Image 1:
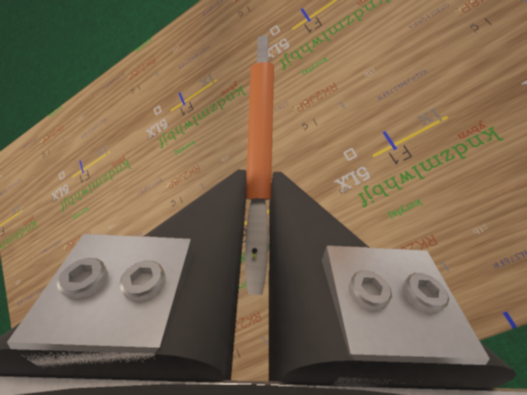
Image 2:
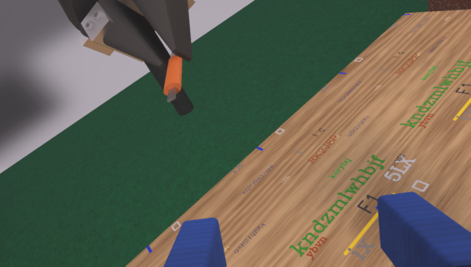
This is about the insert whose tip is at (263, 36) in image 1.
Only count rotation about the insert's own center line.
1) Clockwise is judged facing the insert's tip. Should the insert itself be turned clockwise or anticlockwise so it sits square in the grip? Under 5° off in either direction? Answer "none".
anticlockwise
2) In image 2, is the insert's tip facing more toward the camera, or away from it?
toward
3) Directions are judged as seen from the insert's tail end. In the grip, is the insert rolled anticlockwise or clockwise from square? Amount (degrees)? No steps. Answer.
anticlockwise, 19°
